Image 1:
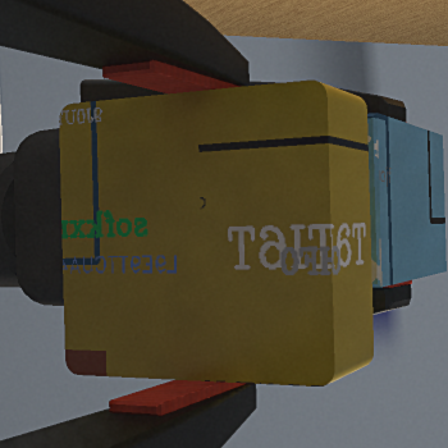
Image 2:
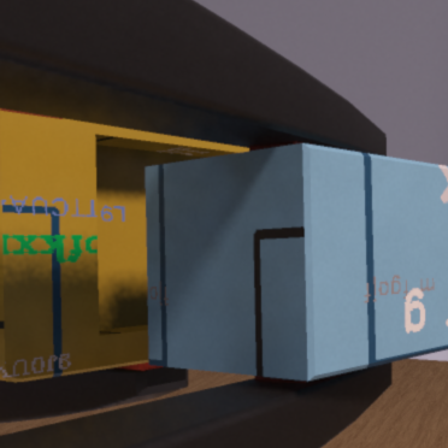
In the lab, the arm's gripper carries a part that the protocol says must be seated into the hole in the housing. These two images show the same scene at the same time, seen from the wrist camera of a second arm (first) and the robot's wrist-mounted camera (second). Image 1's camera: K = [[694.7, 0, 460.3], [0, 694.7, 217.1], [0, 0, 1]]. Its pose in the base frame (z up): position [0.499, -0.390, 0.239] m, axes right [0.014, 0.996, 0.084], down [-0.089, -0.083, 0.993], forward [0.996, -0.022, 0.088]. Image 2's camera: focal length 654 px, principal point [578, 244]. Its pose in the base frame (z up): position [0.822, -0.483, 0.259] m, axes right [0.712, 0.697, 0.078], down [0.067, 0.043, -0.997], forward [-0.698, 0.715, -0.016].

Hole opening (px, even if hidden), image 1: [266, 233]
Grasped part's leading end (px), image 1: [300, 203]
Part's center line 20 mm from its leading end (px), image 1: [339, 204]
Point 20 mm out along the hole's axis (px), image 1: [312, 231]
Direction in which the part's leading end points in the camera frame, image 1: [-0.30, 0.00, -0.95]
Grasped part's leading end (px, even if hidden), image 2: [236, 263]
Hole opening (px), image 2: [196, 235]
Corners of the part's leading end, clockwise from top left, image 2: [146, 171], [305, 185], [308, 336], [150, 360]
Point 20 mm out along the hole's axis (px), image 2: [251, 232]
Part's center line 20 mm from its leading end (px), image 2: [296, 261]
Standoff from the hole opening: 13 mm
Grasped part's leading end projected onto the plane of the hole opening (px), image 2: [201, 263]
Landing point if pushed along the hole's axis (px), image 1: [269, 201]

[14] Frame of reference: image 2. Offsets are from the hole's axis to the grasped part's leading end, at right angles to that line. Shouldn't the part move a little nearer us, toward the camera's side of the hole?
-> Yes

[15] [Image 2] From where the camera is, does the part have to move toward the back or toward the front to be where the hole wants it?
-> front

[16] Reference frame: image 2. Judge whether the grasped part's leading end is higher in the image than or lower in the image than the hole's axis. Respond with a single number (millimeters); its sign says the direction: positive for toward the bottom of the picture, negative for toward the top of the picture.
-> 7

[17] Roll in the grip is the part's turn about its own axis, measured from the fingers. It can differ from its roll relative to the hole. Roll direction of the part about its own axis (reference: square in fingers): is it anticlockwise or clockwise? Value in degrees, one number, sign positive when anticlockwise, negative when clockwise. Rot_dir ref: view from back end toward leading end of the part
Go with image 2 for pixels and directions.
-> 0

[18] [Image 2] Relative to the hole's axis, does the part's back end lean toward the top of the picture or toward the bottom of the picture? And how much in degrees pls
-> 0°
